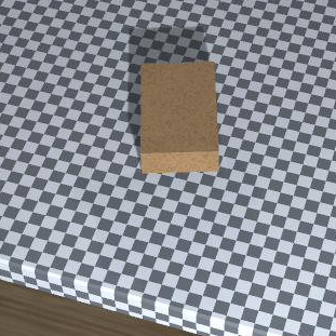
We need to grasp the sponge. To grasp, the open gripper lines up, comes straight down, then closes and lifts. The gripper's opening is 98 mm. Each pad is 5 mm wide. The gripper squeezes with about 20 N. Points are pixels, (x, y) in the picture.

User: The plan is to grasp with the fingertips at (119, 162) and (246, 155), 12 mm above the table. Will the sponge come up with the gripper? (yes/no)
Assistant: yes
